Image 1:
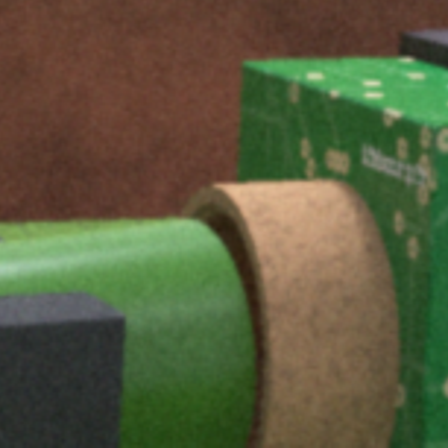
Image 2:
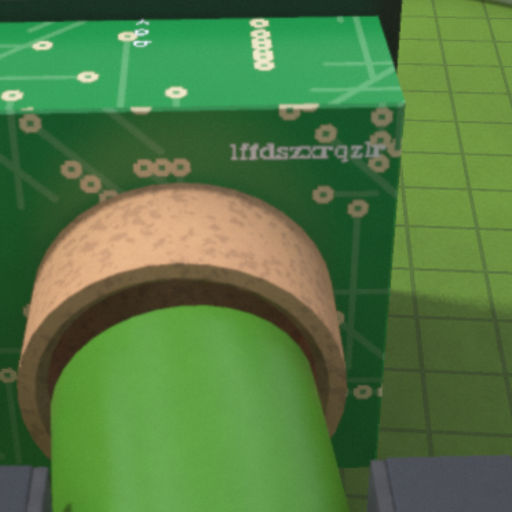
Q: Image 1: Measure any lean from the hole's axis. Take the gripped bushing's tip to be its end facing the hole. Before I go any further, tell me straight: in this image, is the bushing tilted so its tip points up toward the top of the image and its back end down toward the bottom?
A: Yes
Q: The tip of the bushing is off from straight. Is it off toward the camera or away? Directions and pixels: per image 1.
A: away
